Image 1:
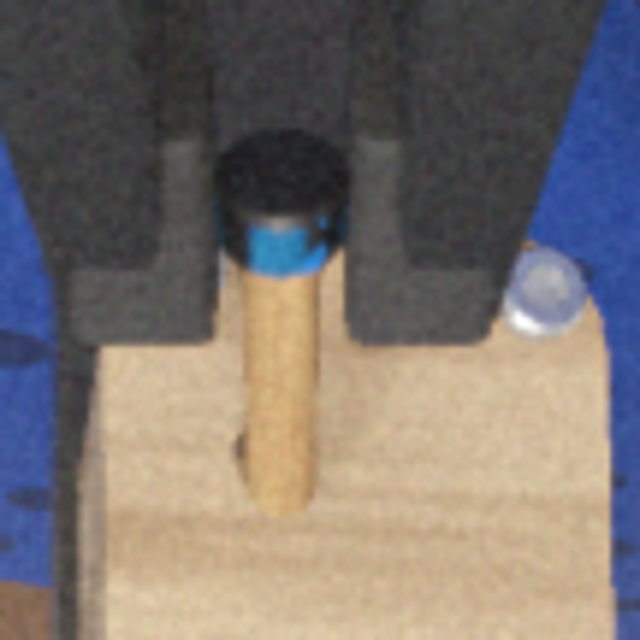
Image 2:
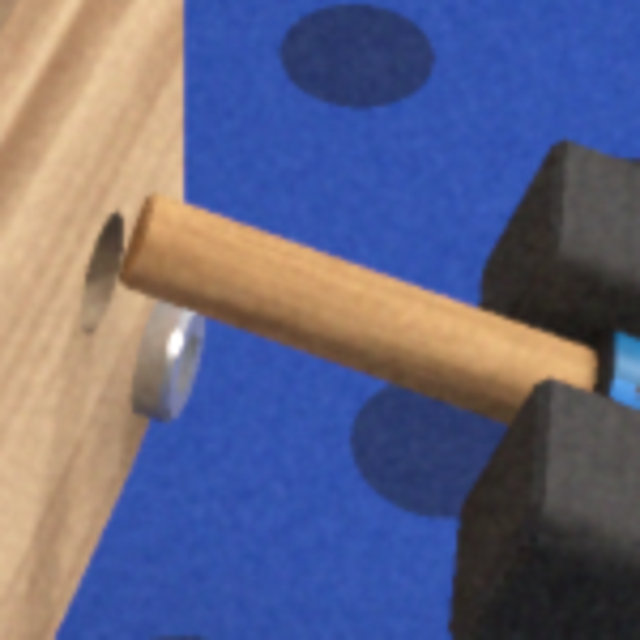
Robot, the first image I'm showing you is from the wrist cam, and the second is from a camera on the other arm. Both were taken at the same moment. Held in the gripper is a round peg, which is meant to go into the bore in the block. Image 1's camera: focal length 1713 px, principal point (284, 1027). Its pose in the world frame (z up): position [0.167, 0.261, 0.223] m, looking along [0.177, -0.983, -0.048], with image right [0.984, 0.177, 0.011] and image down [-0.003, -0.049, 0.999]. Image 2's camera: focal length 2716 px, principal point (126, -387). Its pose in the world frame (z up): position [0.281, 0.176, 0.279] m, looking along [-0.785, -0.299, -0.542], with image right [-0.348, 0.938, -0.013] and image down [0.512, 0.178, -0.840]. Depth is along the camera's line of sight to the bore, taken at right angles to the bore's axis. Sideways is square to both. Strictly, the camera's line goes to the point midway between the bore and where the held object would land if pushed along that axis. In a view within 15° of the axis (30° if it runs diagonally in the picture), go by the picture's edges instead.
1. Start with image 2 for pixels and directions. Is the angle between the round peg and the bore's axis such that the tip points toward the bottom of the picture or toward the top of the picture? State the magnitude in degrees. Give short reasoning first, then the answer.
Tip at (134, 238)
20 mm back along its center line: (507, 371)
If it were straight, that would be at (524, 340)
The difference has a component of 34.6 px toward the bottom of the picture
At about 20.83 px/mm, that's 34.6 / 20.83 = 1.7 mm
Its back end leans asin(1.7 / 20) = 5° that way, so its tip points toward the top of the picture
Answer: 5 deg up
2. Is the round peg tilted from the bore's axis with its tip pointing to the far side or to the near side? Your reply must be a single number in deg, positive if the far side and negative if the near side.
-20
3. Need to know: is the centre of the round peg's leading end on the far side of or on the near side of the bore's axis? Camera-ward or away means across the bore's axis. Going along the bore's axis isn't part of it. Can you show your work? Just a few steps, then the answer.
Image 2: tip at (134, 238), bore at (103, 273)
Image 1: tip at (281, 490), bore at (275, 456)
Let g be the gap along the axis, d the offset away from image 2's camera, and s the offset downward in image 2
s ≈ -2.1 mm
In image 2 it looks 1.1 mm out along the axis: 0.97 g + 0.26 d = 1.1
In image 1 it looks 1.4 mm across the axis (right is positive): -0.91 d + 0.4 s = 1.4
Solving: g = 1.8 mm, d = -2.5 mm
Answer: Near side
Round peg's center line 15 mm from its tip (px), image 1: (281, 340)
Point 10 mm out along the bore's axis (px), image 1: (301, 401)
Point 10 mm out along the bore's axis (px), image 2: (289, 323)
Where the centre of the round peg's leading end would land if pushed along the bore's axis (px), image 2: (101, 229)
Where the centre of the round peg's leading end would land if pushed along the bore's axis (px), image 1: (277, 499)
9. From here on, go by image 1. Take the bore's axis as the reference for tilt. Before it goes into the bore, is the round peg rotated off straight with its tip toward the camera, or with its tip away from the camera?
It's rotated with its tip toward the camera.
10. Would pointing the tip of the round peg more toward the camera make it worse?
Yes
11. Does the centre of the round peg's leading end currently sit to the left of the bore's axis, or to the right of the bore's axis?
Right
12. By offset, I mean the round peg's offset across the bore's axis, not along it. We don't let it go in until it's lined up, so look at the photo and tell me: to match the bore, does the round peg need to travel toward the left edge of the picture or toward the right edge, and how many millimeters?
Toward the left edge, 1.4 mm
